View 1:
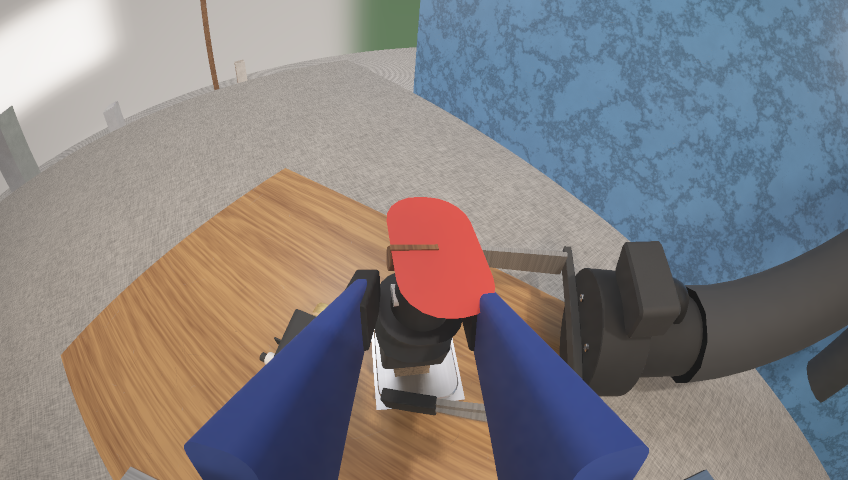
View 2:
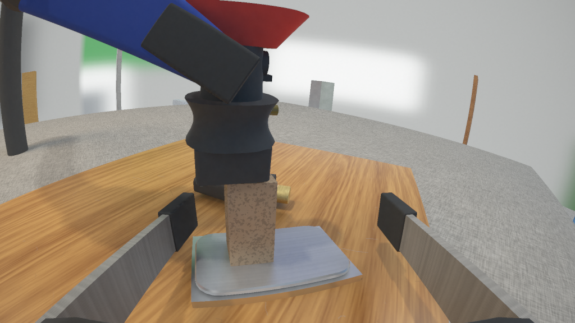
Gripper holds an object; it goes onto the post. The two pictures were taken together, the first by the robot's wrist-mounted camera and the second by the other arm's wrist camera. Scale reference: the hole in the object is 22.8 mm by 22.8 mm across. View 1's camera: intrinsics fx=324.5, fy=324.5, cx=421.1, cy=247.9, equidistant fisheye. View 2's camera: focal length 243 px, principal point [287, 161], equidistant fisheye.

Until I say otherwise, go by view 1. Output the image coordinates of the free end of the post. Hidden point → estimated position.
[407, 327]

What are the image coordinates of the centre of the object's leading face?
[408, 339]

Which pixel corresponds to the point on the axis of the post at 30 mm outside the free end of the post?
[405, 297]

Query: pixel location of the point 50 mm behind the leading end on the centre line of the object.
[427, 282]

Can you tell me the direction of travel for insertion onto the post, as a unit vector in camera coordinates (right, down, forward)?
[0.00, 0.68, 0.73]

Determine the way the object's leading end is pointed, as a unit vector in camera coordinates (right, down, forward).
[-0.18, 0.68, 0.71]

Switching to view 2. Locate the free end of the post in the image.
[248, 175]

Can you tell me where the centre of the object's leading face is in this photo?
[229, 167]

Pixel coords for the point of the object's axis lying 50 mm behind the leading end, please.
[233, 57]

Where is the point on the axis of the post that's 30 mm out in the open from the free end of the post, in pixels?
[250, 112]

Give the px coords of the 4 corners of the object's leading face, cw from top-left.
[195, 155], [254, 152], [270, 181], [196, 187]

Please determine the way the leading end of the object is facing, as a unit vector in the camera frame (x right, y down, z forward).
[-0.11, 0.90, 0.41]

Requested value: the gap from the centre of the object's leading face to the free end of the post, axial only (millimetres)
4 mm

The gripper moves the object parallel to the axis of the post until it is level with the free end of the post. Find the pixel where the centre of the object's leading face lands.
[229, 175]

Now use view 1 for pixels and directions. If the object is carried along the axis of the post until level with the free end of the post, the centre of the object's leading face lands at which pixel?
[408, 342]

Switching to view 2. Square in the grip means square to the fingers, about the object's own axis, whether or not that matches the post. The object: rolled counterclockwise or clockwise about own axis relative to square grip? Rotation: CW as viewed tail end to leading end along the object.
counterclockwise

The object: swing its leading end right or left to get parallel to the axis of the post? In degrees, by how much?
right, 1°

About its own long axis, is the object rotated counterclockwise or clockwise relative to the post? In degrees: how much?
counterclockwise, 3°

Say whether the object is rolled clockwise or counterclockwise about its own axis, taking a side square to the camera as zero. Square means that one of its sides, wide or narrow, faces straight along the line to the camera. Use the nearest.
counterclockwise

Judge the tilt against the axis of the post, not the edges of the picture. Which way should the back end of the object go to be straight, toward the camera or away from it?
Away from the camera, by 10°.

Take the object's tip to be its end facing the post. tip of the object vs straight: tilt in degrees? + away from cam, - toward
+10°

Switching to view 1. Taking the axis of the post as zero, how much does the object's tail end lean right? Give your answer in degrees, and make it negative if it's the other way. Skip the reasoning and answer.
10

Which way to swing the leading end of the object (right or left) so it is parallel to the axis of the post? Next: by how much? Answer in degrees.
right, 10°

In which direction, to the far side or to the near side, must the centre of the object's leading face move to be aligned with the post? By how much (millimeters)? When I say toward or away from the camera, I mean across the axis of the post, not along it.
far side, 9 mm

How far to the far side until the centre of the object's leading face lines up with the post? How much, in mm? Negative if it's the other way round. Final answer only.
9
